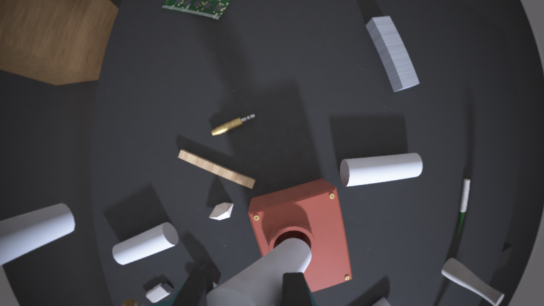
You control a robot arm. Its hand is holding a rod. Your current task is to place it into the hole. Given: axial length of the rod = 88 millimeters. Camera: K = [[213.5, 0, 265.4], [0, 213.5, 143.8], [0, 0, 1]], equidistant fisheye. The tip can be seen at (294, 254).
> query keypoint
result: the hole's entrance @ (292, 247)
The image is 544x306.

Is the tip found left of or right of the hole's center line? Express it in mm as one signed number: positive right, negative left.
-0.3
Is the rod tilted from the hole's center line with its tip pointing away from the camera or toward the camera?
away
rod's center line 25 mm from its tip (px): (283, 266)
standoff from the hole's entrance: 10.4 mm
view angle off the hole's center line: 28 degrees
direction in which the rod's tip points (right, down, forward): [0.38, 0.18, 0.91]
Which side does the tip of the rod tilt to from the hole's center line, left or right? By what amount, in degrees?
19 degrees right
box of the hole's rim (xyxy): [273, 230, 311, 263]
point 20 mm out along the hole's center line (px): (295, 260)
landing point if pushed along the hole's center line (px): (292, 248)
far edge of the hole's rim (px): (296, 262)
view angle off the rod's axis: 23 degrees
